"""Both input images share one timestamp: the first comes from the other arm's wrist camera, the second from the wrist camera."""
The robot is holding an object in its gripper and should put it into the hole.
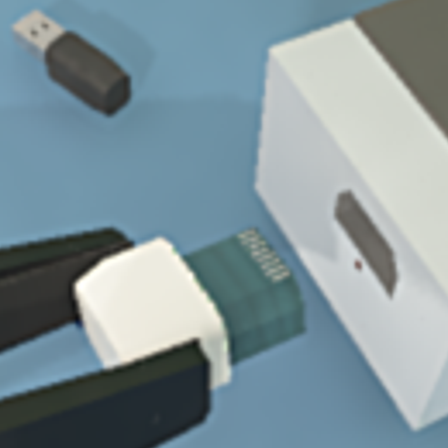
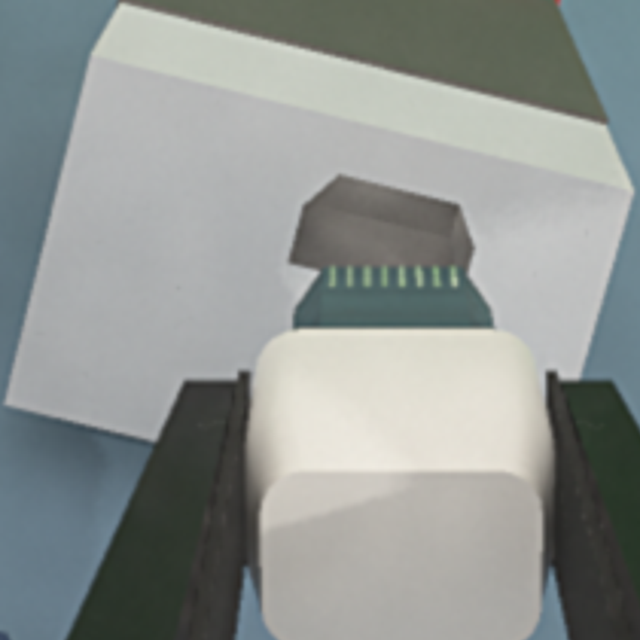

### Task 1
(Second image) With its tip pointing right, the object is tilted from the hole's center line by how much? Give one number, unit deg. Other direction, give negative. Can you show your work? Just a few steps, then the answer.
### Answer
Tip at (392, 318)
30 mm back along its center line: (400, 537)
If it were straight, that would be at (400, 537)
The difference has a component of 0.0 px left
At about 12.78 px/mm, that's 0.0 / 12.78 = 0.0 mm
Its rear end leans asin(0.0 / 30) = 0° that way
Answer: 0

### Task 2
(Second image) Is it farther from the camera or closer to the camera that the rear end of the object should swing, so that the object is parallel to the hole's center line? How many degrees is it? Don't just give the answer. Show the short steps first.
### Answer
Tip at (392, 318)
30 mm back along its center line: (400, 537)
If it were straight, that would be at (400, 537)
The difference has a component of 0.0 px farther from the camera
At about 11.95 px/mm, that's 0.0 / 11.95 = 0.0 mm
Its rear end leans asin(0.0 / 30) = 0° that way
Answer: 0°

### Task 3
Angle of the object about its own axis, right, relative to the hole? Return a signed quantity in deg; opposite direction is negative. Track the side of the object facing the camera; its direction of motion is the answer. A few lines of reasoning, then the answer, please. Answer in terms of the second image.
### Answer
Across its tip, its midline runs from (293, 318) to (491, 318)
Matched to the hole, that would run from (297, 294) to (487, 342)
So it's rolled about 15° left
Answer: -15

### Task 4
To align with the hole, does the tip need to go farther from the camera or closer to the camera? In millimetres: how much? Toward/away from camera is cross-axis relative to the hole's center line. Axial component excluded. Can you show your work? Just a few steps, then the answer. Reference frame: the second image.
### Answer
The second image: tip at (392, 318), hole at (386, 237)
The first image: tip at (276, 273), hole at (366, 238)
Let g be the gap along the axis, d the offset away from the second image's camera, and s the offset to the right in the second image
s ≈ 0.4 mm
In the second image it looks 7.6 mm out along the axis: 0.47 g + 0.88 d = 7.6
In the first image it looks 16.5 mm out along the axis: 0.92 g + 0.29 d - 0.27 s = 16.5
Solving: g = 18.4 mm, d = -1.2 mm
Answer: 1.2 mm farther

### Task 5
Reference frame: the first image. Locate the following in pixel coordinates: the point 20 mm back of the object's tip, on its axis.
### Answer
(172, 318)

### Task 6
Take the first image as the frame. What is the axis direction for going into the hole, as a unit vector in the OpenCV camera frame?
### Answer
[0.88, -0.36, 0.30]

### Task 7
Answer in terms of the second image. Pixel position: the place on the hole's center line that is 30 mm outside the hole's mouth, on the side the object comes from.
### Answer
(391, 402)

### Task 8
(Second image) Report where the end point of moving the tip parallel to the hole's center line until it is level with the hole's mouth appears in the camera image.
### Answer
(389, 226)

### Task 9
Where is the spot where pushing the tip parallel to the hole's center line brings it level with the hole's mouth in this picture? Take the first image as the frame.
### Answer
(367, 234)

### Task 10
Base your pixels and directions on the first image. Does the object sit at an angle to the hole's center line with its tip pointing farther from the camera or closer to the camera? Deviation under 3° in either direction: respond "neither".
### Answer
neither
